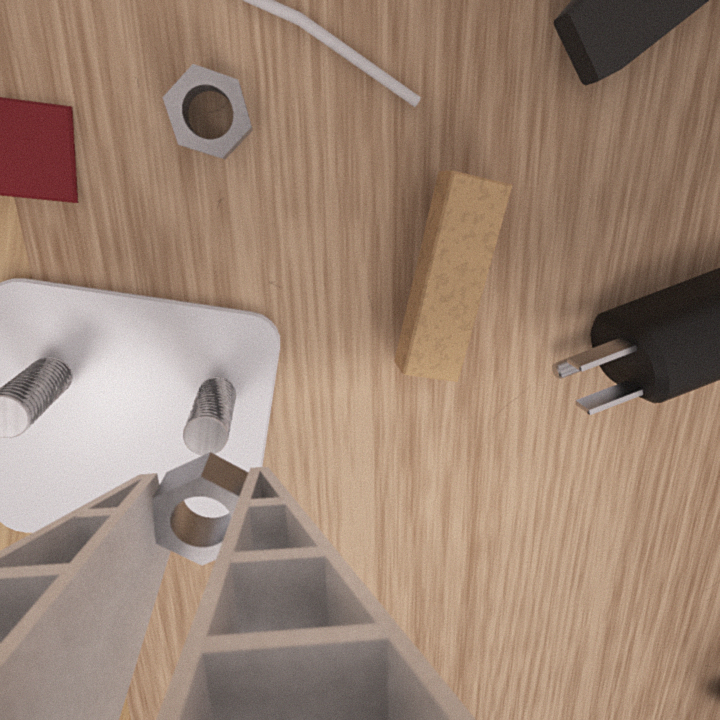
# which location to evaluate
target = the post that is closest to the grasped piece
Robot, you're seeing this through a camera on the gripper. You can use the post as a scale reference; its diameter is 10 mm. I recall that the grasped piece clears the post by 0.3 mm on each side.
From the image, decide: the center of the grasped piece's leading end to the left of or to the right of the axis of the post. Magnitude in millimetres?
Right, 3.7 mm
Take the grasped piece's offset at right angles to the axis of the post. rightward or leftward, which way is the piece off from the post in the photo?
rightward
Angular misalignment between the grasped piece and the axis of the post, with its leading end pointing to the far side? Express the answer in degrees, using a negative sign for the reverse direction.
-2
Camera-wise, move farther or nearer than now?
Nearer
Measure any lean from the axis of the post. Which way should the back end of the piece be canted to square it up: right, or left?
It should be canted right.
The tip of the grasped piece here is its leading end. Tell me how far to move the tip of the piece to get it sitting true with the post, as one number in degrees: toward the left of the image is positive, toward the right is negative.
4°
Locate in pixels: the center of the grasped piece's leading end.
(211, 494)
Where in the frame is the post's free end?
(205, 436)
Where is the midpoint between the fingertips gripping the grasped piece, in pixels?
(209, 509)
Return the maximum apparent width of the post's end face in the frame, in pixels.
45 px
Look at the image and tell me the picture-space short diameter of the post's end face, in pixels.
39 px
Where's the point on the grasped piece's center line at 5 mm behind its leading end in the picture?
(205, 510)
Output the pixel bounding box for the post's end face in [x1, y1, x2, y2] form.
[182, 417, 228, 456]
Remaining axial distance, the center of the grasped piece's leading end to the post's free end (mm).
18.2 mm
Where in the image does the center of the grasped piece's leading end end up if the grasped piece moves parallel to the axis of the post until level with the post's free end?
(220, 447)
